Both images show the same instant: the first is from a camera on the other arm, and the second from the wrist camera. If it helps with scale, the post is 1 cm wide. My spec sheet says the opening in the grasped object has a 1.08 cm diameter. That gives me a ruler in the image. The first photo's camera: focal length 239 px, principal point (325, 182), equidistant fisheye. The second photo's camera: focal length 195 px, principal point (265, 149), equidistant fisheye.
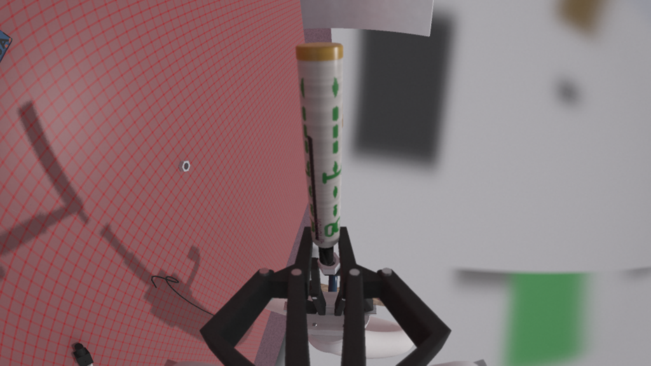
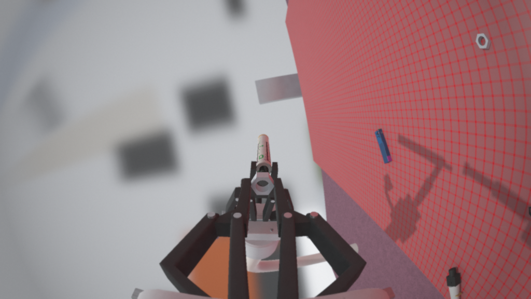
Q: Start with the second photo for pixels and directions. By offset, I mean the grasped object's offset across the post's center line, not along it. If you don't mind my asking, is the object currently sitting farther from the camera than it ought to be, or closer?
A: closer
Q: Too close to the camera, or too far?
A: Too close.
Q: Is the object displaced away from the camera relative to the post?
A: No
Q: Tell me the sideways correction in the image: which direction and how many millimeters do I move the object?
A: Right, 1.3 mm
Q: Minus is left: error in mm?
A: -1.3 mm
